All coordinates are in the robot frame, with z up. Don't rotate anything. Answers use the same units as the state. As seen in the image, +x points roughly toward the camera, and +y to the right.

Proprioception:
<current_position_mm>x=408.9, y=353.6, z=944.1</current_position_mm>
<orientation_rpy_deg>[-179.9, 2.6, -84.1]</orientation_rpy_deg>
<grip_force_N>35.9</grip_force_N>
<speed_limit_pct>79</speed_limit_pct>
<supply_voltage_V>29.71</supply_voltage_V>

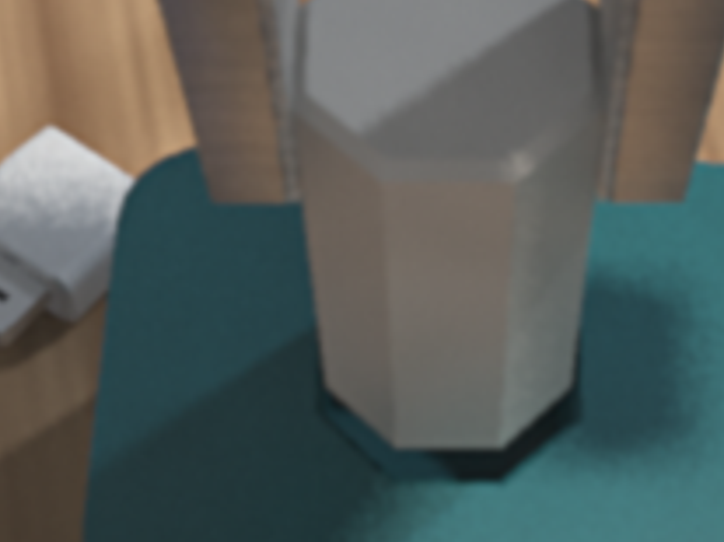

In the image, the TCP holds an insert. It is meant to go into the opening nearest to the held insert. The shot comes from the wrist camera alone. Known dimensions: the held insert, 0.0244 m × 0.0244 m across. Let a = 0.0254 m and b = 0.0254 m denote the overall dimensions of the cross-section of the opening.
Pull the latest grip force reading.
35.9 N
